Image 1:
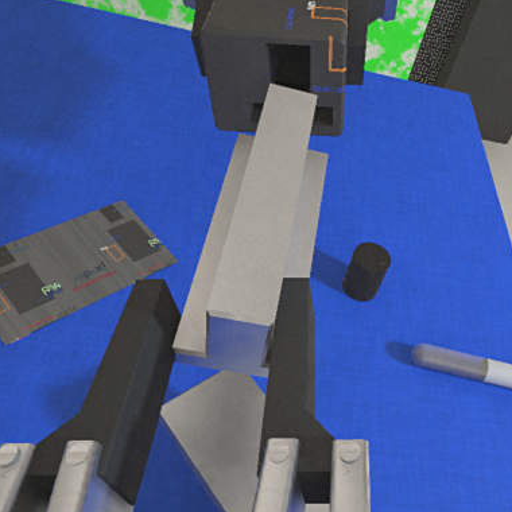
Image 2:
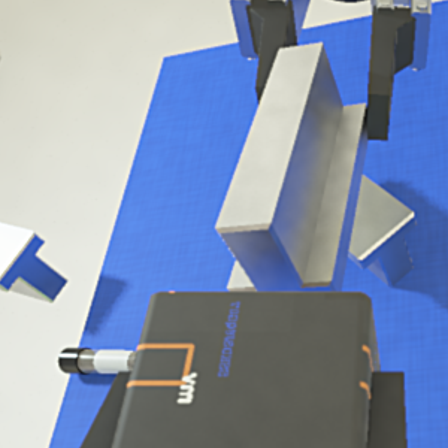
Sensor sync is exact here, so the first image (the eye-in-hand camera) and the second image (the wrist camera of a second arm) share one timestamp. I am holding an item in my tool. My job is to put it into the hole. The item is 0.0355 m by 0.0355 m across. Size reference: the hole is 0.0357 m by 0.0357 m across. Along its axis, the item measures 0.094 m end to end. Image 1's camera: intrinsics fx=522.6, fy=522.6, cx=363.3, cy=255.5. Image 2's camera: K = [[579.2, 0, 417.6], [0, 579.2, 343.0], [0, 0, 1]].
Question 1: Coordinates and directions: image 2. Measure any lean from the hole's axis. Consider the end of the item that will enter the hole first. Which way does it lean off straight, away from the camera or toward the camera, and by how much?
Toward the camera, 4°
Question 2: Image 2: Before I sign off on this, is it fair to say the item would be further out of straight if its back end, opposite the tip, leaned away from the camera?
Yes
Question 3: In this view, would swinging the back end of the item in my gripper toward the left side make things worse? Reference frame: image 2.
No
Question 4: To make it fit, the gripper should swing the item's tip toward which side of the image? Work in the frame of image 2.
Right
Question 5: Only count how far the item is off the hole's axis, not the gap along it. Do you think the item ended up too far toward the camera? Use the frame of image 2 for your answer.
No
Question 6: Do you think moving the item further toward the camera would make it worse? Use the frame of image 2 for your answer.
No
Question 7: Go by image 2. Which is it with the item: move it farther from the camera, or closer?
Move it closer to the camera, 3.2 mm.
